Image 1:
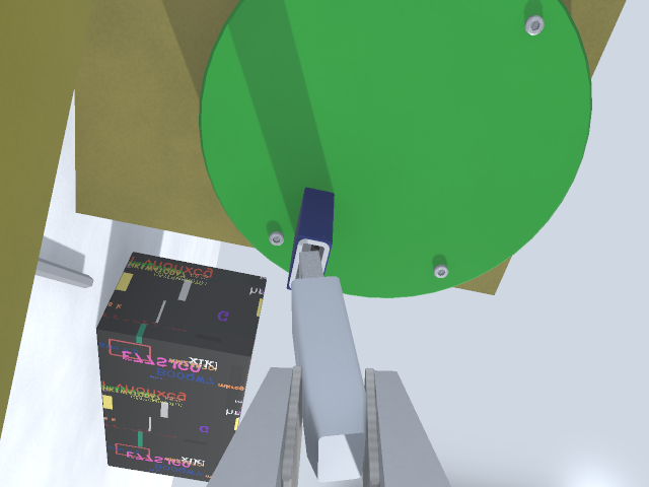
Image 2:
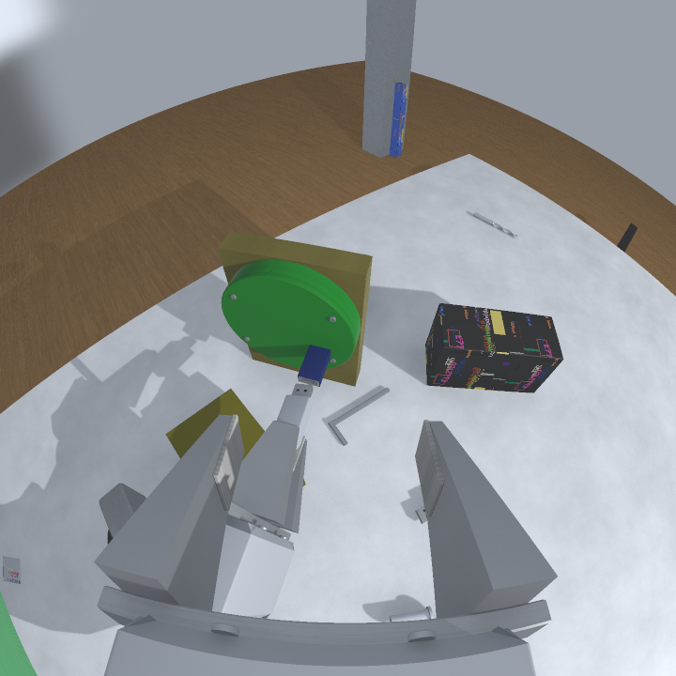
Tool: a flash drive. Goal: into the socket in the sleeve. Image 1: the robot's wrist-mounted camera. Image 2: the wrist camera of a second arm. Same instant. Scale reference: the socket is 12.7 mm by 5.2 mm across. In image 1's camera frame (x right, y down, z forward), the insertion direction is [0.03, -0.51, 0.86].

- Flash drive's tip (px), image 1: (308, 271)
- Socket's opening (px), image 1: (308, 267)
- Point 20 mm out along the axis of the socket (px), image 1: (303, 318)
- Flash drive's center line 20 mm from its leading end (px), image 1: (319, 332)
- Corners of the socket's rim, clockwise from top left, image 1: (303, 242), (325, 247), (314, 290), (293, 286)
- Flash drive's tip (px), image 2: (304, 386)
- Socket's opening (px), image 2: (308, 381)
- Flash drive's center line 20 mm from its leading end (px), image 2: (296, 409)
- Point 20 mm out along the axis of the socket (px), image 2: (298, 407)
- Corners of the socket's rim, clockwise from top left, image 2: (299, 377), (317, 382), (317, 385), (300, 381)
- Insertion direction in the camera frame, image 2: [0.30, -0.79, 0.54]
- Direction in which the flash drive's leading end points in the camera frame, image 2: [0.23, -0.69, 0.69]
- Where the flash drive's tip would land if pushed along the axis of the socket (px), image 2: (306, 381)
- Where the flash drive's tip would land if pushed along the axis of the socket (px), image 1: (309, 262)

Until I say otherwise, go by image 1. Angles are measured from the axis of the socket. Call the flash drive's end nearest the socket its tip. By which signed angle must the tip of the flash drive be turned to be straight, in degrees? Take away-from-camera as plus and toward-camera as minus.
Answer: +5°

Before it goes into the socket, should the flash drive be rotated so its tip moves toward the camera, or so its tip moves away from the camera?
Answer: It should be rotated so its tip moves away from the camera.

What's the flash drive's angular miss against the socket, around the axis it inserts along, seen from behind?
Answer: 11 degrees counterclockwise

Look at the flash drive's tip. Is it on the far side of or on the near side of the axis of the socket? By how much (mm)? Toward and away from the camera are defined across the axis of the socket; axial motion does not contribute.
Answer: Near side, 1 mm

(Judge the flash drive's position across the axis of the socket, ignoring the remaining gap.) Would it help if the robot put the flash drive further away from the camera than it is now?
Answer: Yes

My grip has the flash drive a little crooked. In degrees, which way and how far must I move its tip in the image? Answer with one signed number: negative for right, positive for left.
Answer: -10°

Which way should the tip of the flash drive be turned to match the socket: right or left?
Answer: Right

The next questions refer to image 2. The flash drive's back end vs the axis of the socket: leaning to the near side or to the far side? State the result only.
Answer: Near side

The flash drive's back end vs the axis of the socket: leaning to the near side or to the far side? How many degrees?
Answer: Near side, 11 degrees

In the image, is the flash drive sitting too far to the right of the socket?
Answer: No

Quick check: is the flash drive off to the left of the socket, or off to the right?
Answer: It's off to the left.

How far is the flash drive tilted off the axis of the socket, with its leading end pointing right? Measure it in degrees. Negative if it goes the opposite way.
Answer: -1
